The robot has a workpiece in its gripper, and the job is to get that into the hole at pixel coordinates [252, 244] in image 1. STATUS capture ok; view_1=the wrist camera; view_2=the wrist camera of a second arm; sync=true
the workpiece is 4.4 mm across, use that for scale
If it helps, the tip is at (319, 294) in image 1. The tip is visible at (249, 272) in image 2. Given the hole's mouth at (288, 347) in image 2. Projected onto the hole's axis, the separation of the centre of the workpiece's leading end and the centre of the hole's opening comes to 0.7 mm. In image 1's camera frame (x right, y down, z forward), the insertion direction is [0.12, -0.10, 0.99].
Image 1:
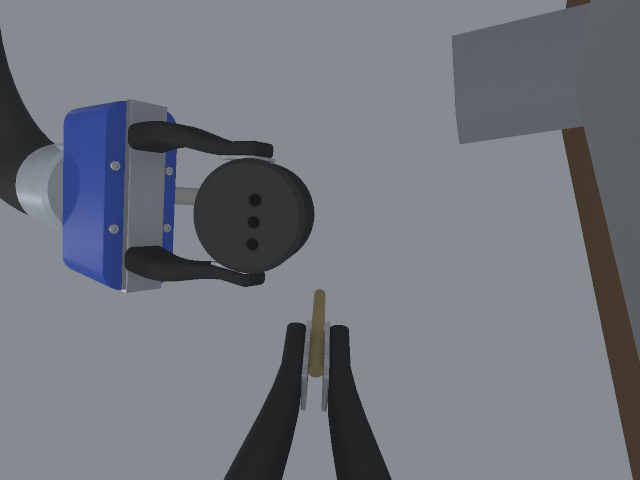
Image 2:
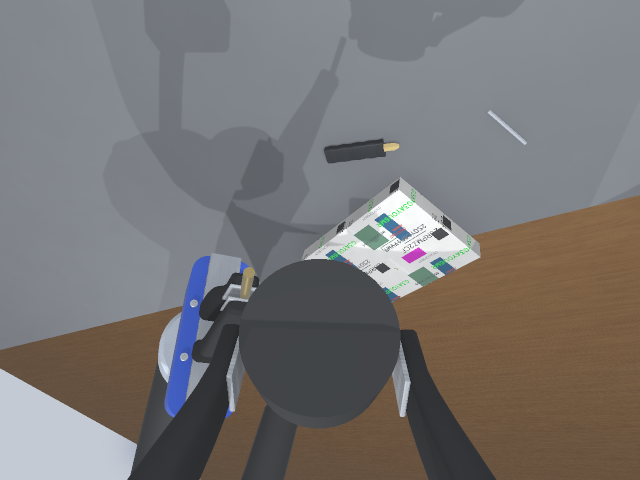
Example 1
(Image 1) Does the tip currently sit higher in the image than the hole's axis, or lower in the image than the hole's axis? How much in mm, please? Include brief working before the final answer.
Tip at (319, 294), hole at (252, 244)
Gap along the axis ≈ 0.7 mm
Pushed straight in, it lands at (320, 293)
Its miss has a component of 48.0 px toward the bottom of the picture
Scale that way ≈ 2.54 px/mm
Offset = 48.0 / 2.54 = 18.9 mm
=> Lower, 18.9 mm
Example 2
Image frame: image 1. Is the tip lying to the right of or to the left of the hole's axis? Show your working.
Tip at (319, 294), hole at (252, 244)
Gap along the axis ≈ 0.7 mm
Pushed straight in, it lands at (320, 293)
Its miss has a component of 67.5 px to the right
Scale that way ≈ 2.53 px/mm
Offset = 67.5 / 2.53 = 26.7 mm
=> Right
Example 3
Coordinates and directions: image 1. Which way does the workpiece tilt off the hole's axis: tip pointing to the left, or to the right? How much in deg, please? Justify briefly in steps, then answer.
Tip at (319, 294)
30 mm back along its center line: (317, 336)
If it were straight, that would be at (308, 316)
The difference has a component of 8.7 px to the right
At about 3.15 px/mm, that's 8.7 / 3.15 = 2.8 mm
Its back end leans asin(2.8 / 30) = 5° that way, so its tip points to the left
=> Left, 5°
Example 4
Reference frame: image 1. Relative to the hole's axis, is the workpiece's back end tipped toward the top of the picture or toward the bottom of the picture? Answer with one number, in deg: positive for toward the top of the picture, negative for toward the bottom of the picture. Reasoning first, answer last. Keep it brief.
Tip at (319, 294)
30 mm back along its center line: (317, 336)
If it were straight, that would be at (308, 316)
The difference has a component of 19.9 px toward the bottom of the picture
At about 3.09 px/mm, that's 19.9 / 3.09 = 6.4 mm
Its back end leans asin(6.4 / 30) = 12° that way, so its tip points toward the top of the picture
=> -12
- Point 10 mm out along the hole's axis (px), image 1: (244, 247)
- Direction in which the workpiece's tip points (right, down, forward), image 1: [0.03, -0.31, 0.95]
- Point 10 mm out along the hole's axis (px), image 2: (289, 354)
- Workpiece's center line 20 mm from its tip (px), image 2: (246, 287)
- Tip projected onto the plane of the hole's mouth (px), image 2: (248, 271)
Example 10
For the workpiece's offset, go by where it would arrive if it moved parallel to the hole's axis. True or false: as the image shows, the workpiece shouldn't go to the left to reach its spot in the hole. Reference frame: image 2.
True
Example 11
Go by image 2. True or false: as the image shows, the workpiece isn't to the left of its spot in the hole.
False
